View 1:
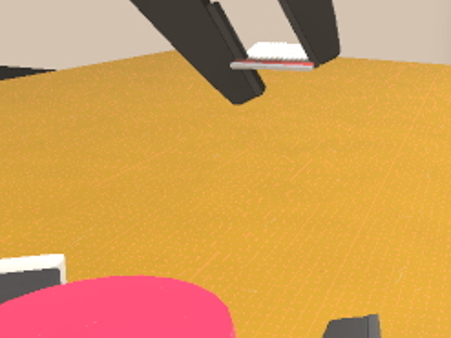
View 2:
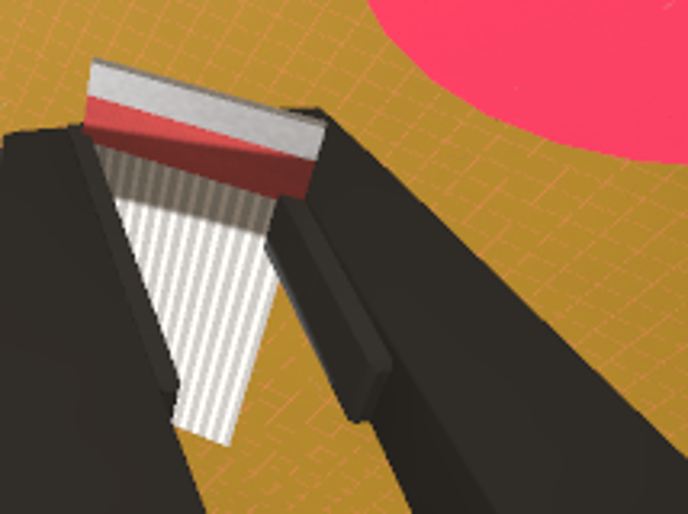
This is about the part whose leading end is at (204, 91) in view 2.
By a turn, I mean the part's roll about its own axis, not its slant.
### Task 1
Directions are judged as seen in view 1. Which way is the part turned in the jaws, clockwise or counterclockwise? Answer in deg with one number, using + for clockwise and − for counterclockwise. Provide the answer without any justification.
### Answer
+29

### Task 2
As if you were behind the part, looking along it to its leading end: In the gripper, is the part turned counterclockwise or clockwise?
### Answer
counterclockwise

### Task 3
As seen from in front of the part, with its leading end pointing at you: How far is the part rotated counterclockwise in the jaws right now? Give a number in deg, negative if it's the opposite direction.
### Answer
-29

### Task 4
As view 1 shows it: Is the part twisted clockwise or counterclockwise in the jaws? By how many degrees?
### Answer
29° clockwise
